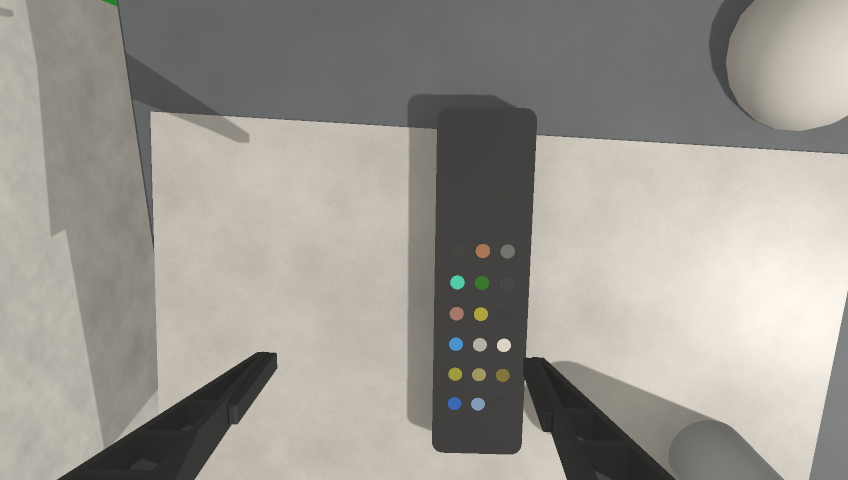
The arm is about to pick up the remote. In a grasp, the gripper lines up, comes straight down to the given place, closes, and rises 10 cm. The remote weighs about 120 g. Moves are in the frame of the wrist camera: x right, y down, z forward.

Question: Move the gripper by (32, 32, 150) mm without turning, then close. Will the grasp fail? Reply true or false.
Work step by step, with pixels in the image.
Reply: Open fingertips: (414, 359) and (534, 361)
Their height above the table: 12 mm
Way in: clear.
The fingers overlap it by 7 mm from their tips.
Width at the pads: 46 mm
Once gripped, the pads press on it head-on.
Weight: about 120 g
Center of mass: (480, 285), 40 mm horizontally from the middle of where it's gripped
The pads can hold that.
Answer: false
